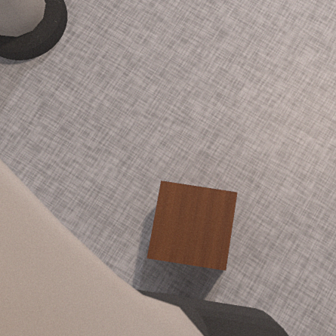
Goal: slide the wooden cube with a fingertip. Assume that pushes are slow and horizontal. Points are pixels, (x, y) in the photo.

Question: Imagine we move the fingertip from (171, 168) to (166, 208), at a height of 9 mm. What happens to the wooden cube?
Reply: It slides, and turns counterclockwise by about 20° (seen from above).
